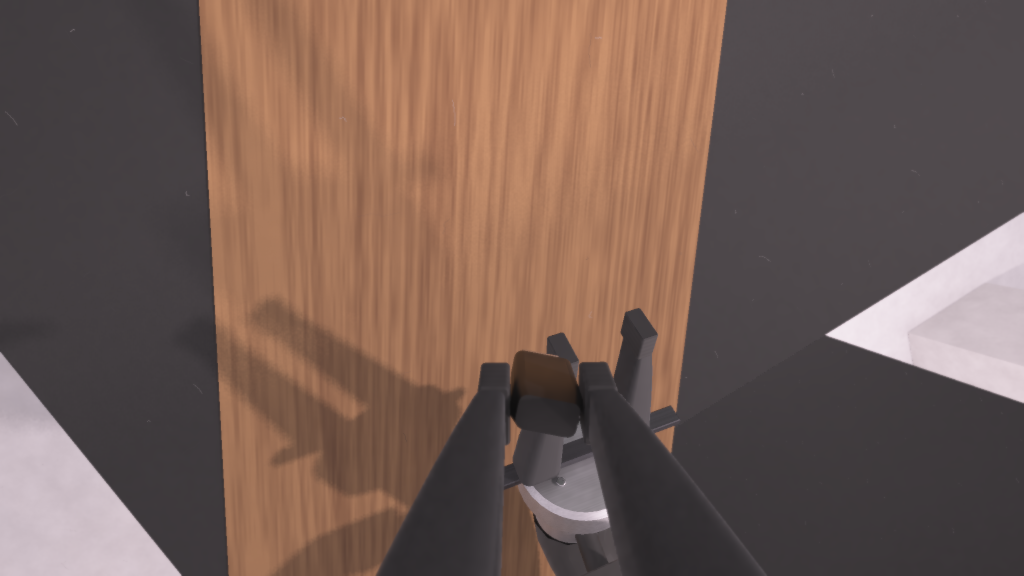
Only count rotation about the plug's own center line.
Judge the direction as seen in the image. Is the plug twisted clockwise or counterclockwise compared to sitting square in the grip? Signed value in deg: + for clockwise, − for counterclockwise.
12

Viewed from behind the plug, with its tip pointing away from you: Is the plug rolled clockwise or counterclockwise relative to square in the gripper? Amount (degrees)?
Clockwise, 12°

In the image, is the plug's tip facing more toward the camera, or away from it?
Away
